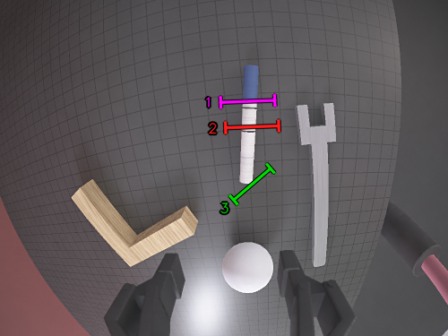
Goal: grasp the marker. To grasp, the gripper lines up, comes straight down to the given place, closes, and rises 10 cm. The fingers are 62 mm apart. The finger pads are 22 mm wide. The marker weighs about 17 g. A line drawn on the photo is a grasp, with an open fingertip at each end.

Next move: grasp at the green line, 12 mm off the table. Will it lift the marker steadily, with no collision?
No.
